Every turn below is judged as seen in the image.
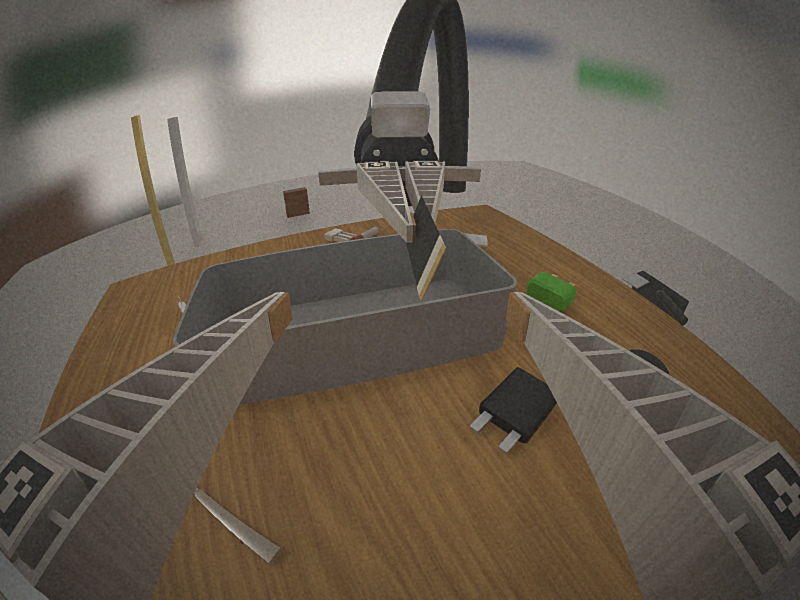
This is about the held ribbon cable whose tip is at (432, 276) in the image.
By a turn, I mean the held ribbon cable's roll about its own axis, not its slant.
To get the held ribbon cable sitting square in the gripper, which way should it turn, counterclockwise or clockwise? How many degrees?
counterclockwise, 18°
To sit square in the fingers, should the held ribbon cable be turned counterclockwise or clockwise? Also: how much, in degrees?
counterclockwise, 18°
